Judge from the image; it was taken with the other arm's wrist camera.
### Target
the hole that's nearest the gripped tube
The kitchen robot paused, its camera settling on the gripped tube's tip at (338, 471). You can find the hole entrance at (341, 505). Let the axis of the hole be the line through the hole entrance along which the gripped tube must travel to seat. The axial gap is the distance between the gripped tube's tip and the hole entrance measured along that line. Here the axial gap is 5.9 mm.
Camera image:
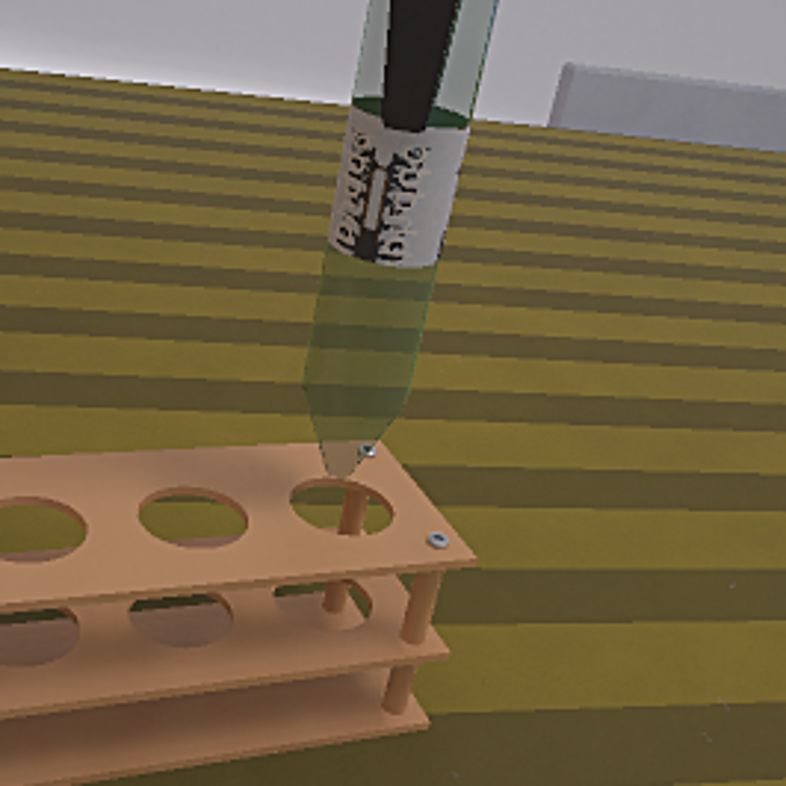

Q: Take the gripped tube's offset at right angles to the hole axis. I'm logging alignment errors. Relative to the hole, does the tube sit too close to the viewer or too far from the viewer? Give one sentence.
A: It sits too far from the viewer.
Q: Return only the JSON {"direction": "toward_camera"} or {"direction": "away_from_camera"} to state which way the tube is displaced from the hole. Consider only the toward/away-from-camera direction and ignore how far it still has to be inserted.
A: {"direction": "away_from_camera"}
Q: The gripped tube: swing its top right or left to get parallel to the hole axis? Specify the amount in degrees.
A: 0°
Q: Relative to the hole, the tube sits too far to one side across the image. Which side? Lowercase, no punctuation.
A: left
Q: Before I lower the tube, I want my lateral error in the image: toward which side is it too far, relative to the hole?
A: The left.
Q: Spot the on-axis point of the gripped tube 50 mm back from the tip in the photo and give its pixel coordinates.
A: (390, 214)
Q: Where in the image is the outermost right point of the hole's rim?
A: (393, 516)
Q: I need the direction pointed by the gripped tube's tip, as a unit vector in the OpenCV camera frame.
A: [-0.14, 0.86, 0.49]
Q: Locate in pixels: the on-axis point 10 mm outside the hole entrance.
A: (351, 460)
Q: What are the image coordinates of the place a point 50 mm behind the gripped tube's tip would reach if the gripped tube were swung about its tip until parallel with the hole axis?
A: (390, 214)
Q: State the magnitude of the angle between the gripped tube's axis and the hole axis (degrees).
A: 0°
